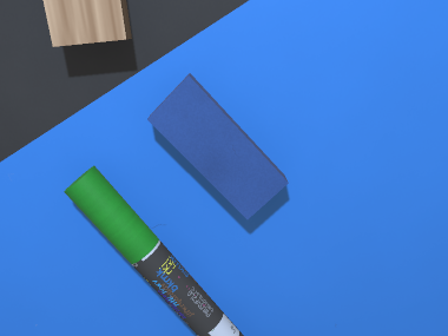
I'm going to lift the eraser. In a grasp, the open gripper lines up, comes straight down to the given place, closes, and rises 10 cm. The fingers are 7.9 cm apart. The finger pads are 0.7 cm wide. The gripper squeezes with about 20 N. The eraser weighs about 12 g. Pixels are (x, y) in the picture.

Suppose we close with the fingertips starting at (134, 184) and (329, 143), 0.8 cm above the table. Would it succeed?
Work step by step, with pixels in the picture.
Way in: clear.
The fingers overlap it by 0.5 cm from their tips.
Width at the pads: 2.9 cm
Once gripped, the pads press on it about 15° from head-on.
Weight: about 12 g
Center of mass: (219, 148), 0.8 cm horizontally from the middle of where it's gripped
The pads can hold that.
Answer: Yes.
